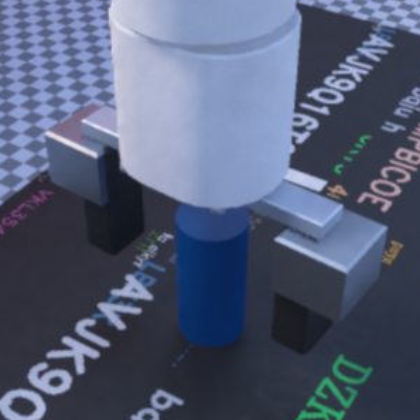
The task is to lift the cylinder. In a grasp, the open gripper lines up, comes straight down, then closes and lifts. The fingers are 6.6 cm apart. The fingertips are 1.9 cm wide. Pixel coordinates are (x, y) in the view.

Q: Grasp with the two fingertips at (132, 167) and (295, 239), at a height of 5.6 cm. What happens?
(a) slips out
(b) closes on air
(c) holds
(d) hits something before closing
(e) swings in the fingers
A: b
